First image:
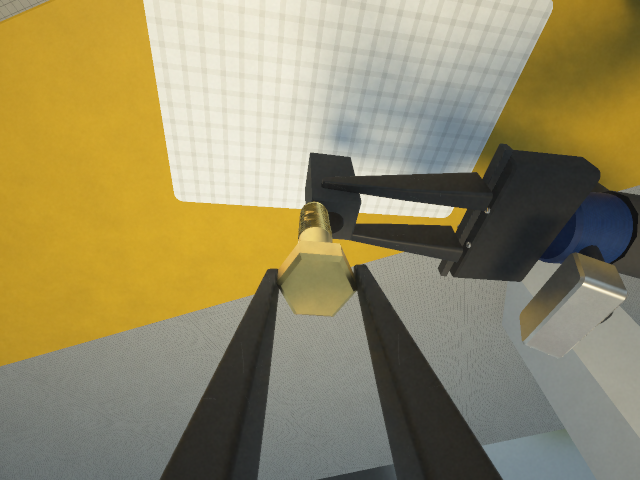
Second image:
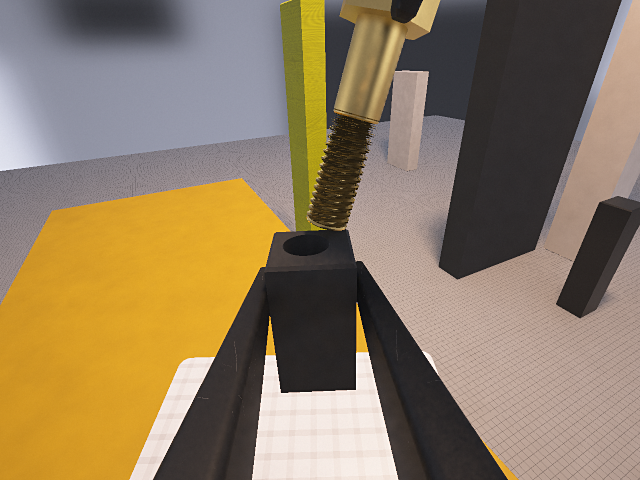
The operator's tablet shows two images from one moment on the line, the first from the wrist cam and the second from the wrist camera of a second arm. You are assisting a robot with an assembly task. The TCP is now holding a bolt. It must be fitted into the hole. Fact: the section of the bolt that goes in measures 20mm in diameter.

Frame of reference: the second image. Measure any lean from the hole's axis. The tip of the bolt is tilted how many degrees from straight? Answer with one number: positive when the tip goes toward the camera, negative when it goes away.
+3°
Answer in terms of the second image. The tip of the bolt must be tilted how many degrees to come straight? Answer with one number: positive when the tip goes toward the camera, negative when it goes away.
-3°
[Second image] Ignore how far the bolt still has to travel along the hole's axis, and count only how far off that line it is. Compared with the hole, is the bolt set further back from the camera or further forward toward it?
Further back
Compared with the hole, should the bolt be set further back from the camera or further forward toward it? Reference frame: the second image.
Further forward
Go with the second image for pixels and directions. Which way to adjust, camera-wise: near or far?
Near.
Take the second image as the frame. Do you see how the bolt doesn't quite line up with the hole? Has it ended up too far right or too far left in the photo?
It's ended up too far right.
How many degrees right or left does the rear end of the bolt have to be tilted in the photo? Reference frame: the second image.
17° left.
